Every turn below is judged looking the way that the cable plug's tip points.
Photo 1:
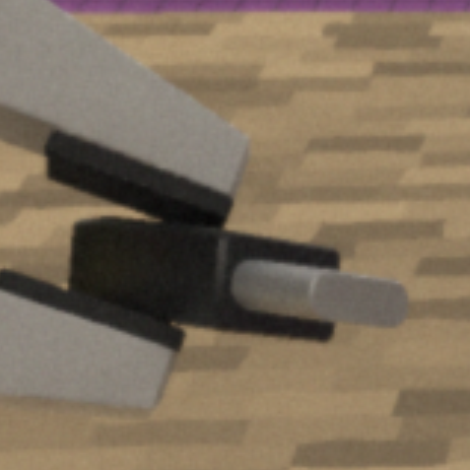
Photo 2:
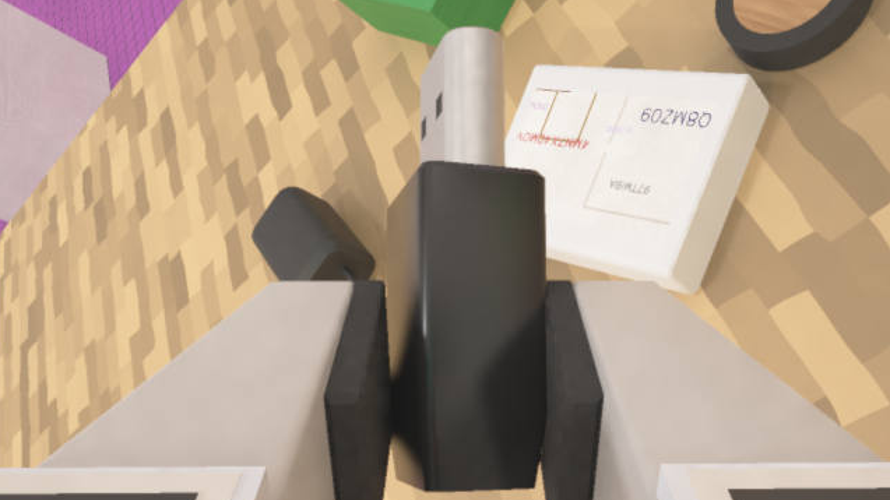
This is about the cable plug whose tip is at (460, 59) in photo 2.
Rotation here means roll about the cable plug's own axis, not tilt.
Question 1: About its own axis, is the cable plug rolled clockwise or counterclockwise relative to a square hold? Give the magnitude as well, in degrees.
clockwise, 16 degrees
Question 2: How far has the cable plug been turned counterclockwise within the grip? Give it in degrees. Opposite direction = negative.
-16
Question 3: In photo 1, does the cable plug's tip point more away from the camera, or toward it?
toward
